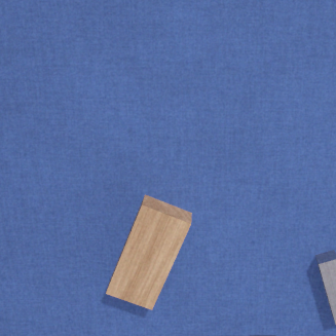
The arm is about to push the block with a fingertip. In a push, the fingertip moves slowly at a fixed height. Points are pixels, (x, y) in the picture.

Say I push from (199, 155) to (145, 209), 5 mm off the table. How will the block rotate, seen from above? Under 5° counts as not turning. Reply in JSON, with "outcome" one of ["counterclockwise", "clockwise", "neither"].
{"outcome": "counterclockwise"}
